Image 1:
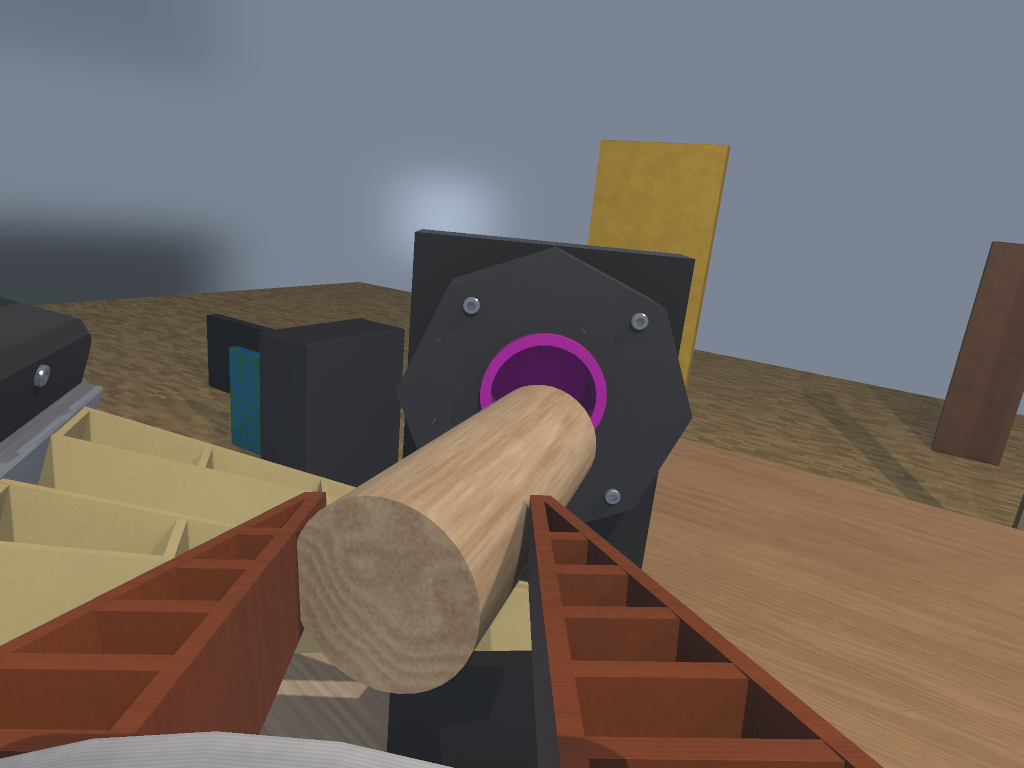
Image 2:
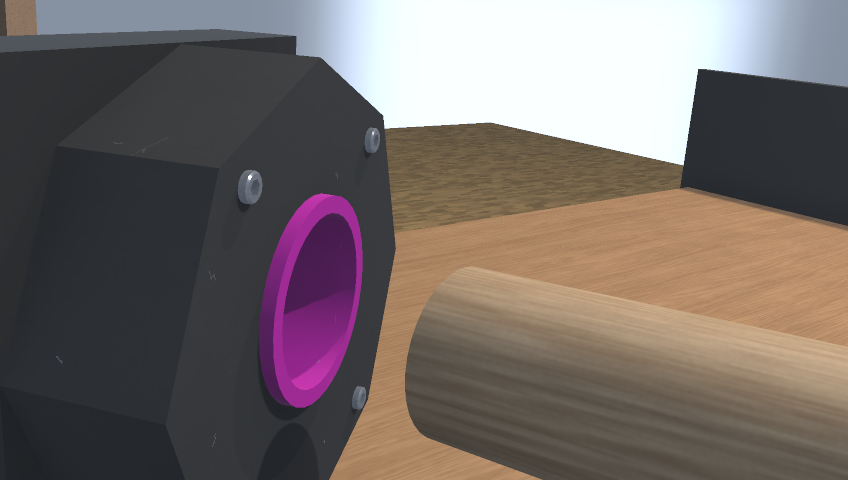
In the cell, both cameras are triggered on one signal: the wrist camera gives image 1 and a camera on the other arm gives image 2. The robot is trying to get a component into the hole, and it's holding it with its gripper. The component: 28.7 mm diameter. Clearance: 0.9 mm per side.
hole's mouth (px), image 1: (543, 397)
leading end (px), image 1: (540, 440)
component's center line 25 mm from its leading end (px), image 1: (510, 470)
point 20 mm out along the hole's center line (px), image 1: (547, 419)
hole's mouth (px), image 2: (322, 301)
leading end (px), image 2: (458, 353)
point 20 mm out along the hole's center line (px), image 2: (433, 321)
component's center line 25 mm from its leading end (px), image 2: (600, 393)
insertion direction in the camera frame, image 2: [-0.95, -0.14, 0.27]
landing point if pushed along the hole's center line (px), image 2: (317, 326)
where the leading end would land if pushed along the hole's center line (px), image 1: (535, 409)
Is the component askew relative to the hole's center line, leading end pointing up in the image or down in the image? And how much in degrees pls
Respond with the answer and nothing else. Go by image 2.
4° up
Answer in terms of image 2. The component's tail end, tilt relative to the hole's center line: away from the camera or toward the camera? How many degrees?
18° toward
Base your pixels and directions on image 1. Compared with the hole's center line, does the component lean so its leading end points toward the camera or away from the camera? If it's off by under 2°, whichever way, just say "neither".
away
